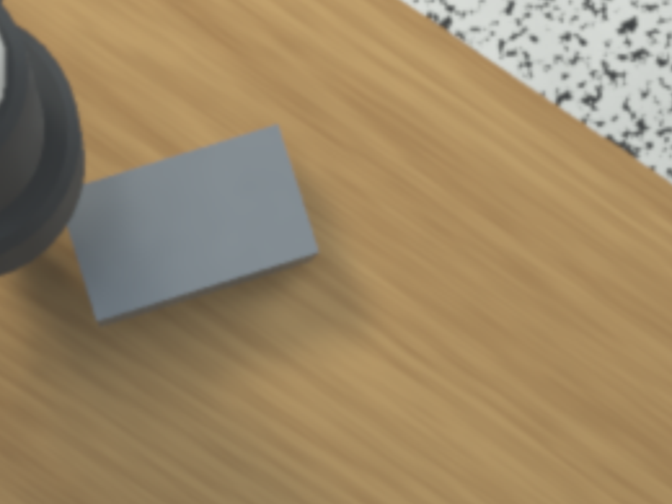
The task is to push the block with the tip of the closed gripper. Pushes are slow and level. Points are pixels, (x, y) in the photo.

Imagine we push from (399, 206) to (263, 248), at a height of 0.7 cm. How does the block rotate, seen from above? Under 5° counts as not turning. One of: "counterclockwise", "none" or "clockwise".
clockwise
